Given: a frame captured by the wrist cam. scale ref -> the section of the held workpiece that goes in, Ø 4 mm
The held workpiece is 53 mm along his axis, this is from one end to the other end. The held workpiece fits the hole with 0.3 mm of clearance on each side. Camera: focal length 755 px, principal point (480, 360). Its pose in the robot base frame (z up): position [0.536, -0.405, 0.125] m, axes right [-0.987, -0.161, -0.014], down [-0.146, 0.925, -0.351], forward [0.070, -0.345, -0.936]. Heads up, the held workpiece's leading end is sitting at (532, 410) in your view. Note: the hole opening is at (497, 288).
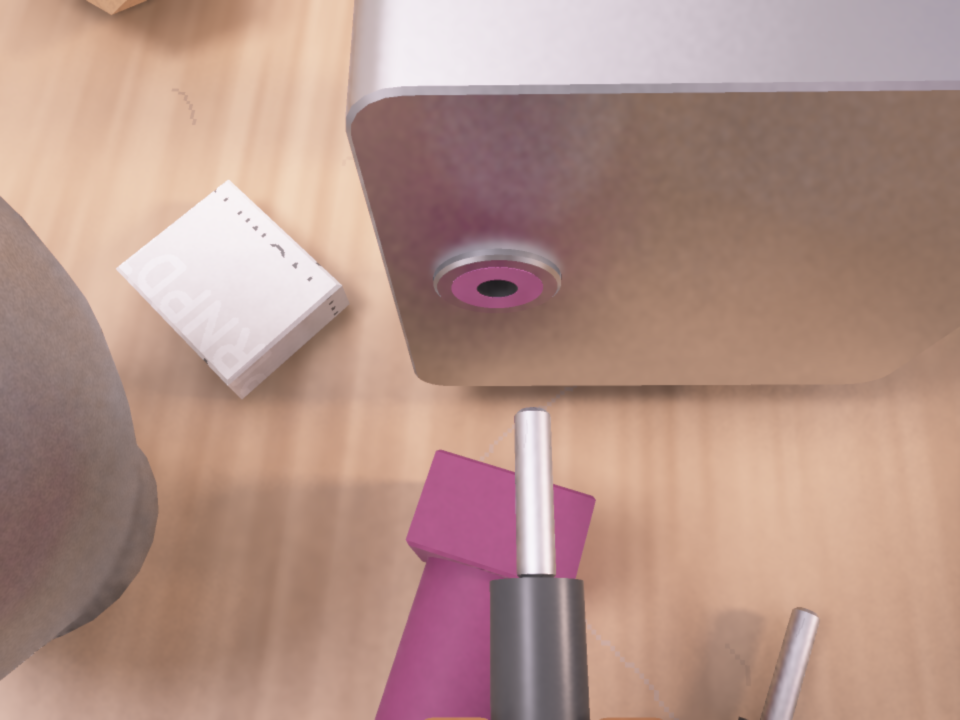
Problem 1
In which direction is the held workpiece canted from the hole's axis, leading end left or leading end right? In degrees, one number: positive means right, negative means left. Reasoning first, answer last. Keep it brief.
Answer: Leading end at (532, 410)
20 mm back along its center line: (537, 602)
If it were straight, that would be at (537, 602)
The difference has a component of 0.0 px left
At about 9.98 px/mm, that's 0.0 / 9.98 = 0.0 mm
Its back end leans asin(0.0 / 20) = 0° that way
Final answer: 0
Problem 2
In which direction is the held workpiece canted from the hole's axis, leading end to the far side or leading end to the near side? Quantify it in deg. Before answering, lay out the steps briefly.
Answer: If it were straight, the held workpiece would be seen about 73° from end-on
It's seen about 73° from end-on
Its back end leans 73 - 73 = 0°
Final answer: 0°
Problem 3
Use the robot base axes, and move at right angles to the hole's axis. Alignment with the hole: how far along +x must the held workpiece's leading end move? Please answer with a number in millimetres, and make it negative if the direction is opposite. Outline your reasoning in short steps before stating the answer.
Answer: Move right ≈ -3.6 mm, along [-0.99, -0.16, 0.04]
Move to the far side ≈ -4.2 mm, along [-0.03, -0.01, -1.00]
x: -3.6 × -0.99 + -4.2 × -0.03 = 3.7 mm
Final answer: +3.7
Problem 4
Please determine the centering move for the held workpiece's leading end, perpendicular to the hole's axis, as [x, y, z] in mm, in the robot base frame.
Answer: [3.7, 0.6, 4.1]
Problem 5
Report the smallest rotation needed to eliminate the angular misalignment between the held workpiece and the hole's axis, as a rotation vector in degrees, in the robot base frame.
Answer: [0, 0, 0]
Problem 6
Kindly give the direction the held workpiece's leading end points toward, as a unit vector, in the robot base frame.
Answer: [0.16, -0.99, 0.00]
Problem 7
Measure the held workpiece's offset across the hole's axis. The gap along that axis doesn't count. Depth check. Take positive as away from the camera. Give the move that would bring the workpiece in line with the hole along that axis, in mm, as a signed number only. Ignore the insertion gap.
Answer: -4.2
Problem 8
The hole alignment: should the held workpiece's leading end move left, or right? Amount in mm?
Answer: left, 3.6 mm
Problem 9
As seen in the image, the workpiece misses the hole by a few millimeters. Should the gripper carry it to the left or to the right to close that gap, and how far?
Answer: To the left, 3.6 mm
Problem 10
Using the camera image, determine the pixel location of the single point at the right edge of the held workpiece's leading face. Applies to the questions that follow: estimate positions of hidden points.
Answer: (545, 410)
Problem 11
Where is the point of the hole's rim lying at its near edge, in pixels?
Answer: (496, 279)
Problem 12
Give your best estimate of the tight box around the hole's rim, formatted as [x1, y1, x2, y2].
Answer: [476, 279, 517, 297]
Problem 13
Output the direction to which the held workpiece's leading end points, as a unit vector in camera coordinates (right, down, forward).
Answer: [0.00, -0.94, 0.35]
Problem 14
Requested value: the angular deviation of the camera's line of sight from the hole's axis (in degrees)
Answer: 64°
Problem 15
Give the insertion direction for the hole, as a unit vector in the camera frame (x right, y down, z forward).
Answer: [0.00, -0.94, 0.35]
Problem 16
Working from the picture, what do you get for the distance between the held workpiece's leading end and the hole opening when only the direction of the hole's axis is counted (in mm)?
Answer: 12.9 mm
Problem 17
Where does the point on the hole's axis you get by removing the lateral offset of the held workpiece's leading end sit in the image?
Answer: (498, 399)
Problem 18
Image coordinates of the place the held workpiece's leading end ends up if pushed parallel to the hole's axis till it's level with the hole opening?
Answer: (529, 303)
